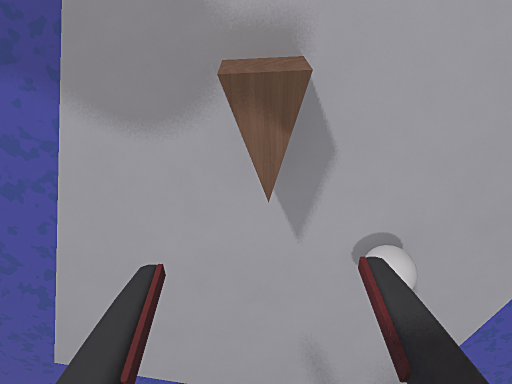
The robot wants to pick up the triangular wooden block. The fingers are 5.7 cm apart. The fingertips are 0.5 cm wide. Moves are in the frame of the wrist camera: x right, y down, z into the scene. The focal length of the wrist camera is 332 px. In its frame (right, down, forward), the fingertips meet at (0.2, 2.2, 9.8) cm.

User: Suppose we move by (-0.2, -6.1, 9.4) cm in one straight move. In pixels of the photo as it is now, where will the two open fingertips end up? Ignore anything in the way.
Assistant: (206, 126) and (305, 122)

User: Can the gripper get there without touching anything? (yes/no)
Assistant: no

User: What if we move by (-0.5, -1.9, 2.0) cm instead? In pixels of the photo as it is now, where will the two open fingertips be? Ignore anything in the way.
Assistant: (165, 202) and (326, 196)

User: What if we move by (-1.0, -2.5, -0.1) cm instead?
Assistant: (131, 183) and (326, 175)

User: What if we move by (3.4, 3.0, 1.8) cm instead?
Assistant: (275, 343) and (439, 337)

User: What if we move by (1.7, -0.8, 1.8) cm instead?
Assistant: (228, 233) and (392, 227)

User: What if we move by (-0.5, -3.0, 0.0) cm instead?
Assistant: (148, 166) and (341, 159)

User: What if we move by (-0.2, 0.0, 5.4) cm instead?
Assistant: (192, 241) and (317, 236)

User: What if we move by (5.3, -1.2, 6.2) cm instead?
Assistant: (309, 214) and (428, 210)

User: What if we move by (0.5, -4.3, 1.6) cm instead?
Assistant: (190, 132) and (357, 126)
